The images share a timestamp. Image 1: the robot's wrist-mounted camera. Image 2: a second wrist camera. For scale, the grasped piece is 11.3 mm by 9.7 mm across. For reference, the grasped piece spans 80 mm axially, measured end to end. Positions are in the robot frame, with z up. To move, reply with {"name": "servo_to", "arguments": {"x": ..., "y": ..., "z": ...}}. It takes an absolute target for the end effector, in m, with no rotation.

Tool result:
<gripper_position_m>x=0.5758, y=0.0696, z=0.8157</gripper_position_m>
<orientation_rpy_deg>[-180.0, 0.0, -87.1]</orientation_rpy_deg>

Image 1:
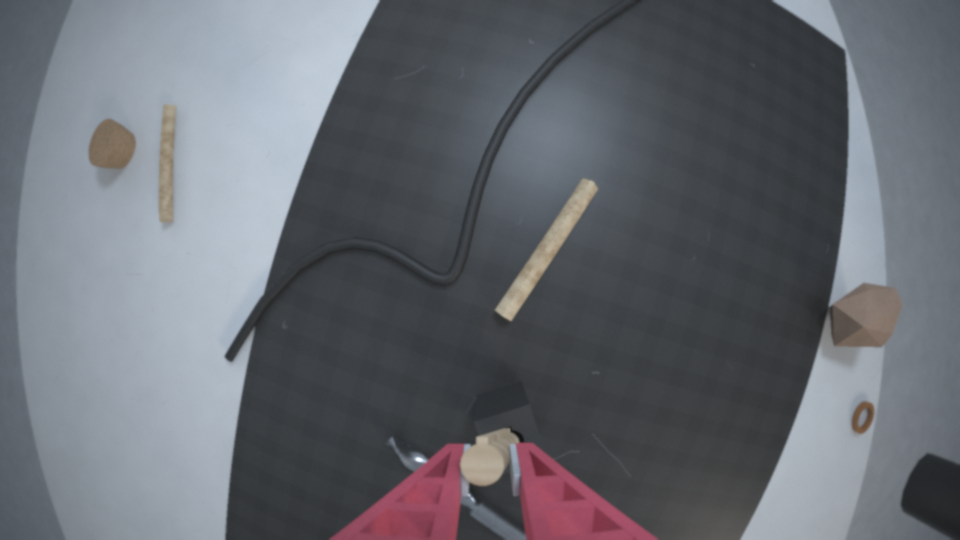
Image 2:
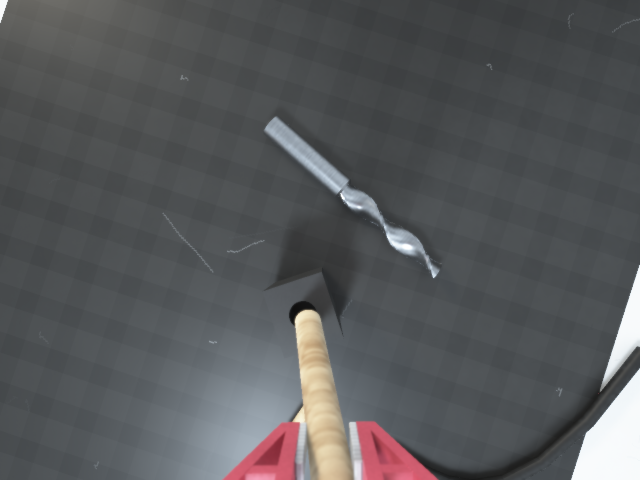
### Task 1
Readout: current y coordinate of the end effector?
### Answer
0.0696 m

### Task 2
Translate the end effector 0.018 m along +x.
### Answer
{"name": "servo_to", "arguments": {"x": 0.5938, "y": 0.0696, "z": 0.8157}}
